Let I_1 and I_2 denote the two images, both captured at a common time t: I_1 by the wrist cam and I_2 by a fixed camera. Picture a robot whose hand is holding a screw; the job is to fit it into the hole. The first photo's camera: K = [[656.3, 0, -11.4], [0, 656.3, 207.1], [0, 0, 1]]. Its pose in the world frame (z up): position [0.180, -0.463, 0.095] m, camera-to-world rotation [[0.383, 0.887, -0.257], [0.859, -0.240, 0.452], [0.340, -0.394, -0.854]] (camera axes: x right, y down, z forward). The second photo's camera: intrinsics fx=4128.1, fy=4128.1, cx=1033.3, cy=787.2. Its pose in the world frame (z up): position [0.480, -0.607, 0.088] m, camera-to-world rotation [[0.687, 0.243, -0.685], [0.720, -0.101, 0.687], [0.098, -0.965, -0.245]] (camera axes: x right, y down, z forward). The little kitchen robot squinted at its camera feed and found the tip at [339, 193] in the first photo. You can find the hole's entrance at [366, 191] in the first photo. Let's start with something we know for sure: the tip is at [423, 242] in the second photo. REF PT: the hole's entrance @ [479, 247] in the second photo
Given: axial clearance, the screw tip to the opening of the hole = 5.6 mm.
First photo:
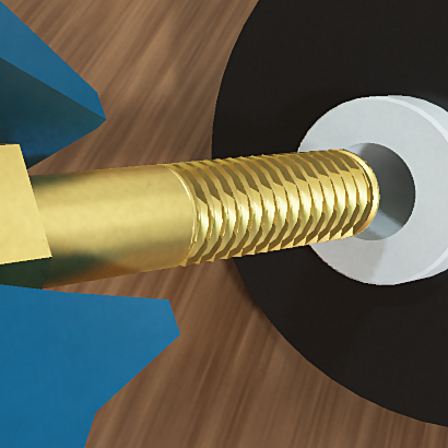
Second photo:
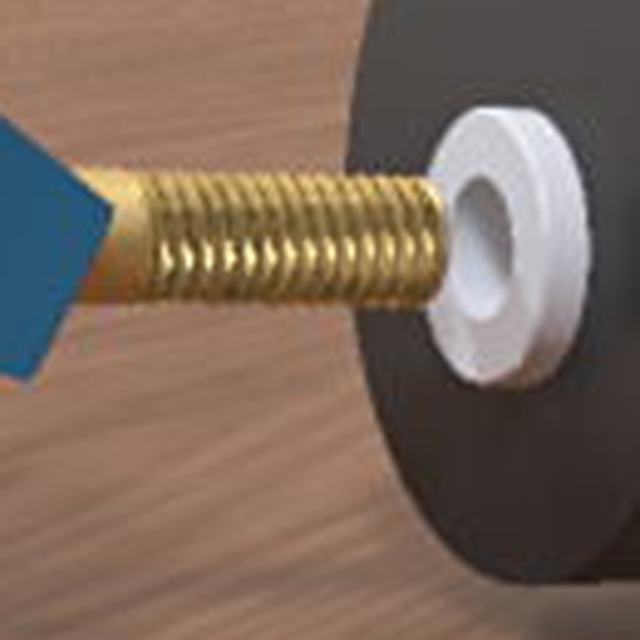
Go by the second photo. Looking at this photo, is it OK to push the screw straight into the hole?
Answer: Yes. It's lined up and straight, so guide it straight in.
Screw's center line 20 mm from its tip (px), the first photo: [221, 208]
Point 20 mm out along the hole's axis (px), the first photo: [255, 206]
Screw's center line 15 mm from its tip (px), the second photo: [270, 240]
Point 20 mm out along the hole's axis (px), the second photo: [278, 244]
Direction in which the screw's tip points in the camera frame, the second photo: [0.82, -0.06, 0.57]
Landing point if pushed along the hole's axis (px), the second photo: [479, 243]
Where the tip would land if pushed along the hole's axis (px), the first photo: [368, 189]

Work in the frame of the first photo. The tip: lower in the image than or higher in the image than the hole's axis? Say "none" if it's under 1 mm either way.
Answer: none
